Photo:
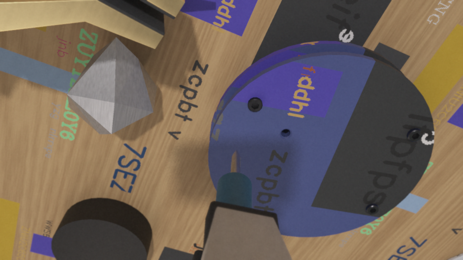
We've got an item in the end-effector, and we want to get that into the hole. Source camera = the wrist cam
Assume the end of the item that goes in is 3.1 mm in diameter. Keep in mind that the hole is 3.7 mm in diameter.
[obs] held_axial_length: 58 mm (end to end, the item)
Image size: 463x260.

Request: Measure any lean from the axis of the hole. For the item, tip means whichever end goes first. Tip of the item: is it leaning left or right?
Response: Right.
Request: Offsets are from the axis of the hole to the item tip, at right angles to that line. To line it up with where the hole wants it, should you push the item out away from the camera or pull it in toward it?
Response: Push out
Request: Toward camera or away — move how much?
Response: 8.2 mm away from the camera.
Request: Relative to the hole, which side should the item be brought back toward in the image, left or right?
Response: Right
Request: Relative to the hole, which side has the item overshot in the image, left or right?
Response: Left
